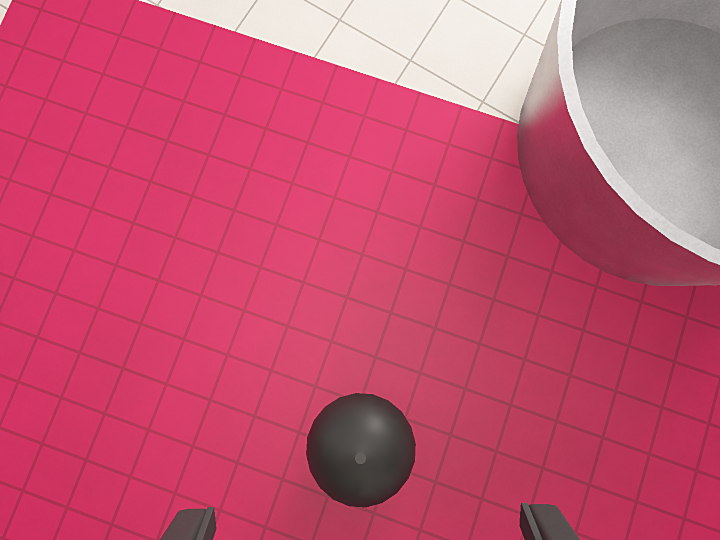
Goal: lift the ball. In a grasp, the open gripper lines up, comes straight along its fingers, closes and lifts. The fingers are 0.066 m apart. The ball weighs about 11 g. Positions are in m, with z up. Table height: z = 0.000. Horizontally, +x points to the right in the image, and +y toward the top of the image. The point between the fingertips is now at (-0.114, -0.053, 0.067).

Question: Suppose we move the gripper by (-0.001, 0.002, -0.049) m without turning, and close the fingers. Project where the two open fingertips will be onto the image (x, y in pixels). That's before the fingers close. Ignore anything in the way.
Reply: (255, 465) and (473, 462)

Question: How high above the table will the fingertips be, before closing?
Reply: 0.018 m

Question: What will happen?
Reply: It's held firmly, and lifts cleanly.

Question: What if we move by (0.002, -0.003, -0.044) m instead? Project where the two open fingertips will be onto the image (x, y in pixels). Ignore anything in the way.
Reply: (261, 486) and (487, 483)

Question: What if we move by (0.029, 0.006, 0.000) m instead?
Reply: (350, 486) and (653, 482)

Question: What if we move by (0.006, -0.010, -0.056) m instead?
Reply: (279, 499) and (492, 496)
